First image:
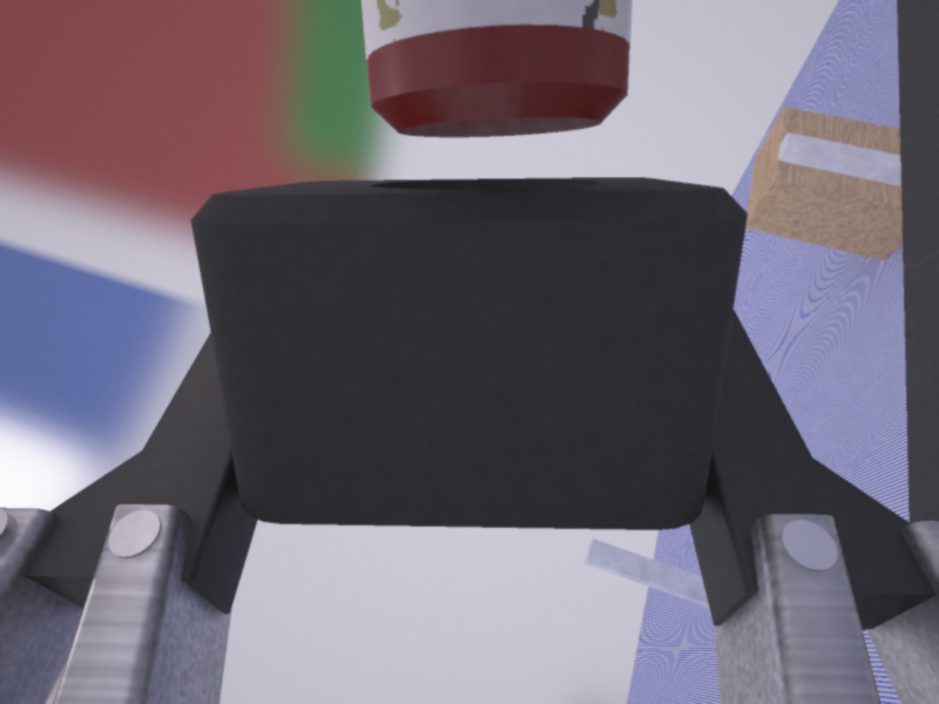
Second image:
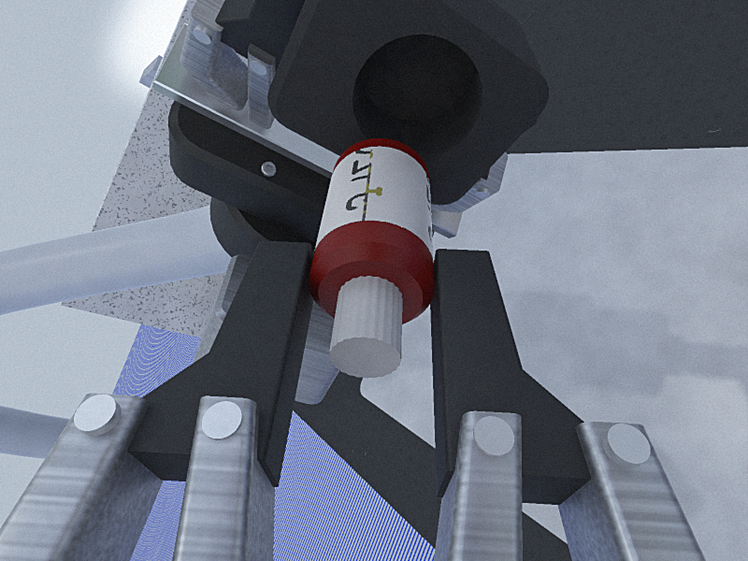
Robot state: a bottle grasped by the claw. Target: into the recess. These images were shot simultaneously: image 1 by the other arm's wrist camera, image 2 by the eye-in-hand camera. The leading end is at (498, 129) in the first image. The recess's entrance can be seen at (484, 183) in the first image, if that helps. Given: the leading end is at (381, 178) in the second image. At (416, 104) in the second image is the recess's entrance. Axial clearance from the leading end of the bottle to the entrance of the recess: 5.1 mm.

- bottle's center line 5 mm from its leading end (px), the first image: (497, 65)
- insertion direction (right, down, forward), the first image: [0.01, 0.94, 0.33]
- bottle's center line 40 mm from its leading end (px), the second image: (368, 316)
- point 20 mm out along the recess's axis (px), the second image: (417, 158)
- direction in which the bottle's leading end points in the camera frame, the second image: [0.06, -0.72, 0.69]
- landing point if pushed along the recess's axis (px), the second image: (382, 165)
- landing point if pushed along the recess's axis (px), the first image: (498, 190)

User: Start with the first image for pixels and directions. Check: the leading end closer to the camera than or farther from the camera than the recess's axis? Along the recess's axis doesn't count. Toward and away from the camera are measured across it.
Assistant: closer

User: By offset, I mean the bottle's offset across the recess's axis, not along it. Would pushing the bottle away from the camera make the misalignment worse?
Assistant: No

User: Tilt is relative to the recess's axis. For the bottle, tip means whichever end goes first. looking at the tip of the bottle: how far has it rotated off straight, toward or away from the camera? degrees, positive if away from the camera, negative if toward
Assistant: -2°

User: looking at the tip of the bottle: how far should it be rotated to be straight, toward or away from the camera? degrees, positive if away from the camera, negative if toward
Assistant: +2°

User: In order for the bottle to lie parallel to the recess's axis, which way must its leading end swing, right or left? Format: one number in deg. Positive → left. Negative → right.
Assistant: 1

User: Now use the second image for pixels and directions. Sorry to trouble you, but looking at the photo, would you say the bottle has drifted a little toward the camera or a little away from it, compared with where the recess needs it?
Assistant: away
